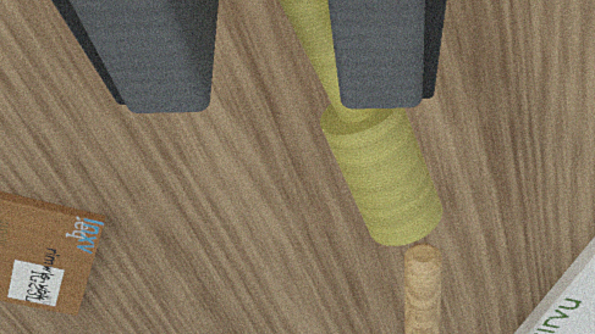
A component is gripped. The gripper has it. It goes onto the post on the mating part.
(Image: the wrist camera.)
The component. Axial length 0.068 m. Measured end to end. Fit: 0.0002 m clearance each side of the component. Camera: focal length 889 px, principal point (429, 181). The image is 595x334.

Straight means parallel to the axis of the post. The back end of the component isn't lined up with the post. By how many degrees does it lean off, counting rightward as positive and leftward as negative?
-18°

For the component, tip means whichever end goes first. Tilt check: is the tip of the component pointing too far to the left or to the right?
right

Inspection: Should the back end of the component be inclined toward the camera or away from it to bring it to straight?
The back end should be inclined 11° toward the camera.

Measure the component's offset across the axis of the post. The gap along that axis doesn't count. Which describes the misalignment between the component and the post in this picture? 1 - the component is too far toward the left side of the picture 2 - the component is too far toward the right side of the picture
1
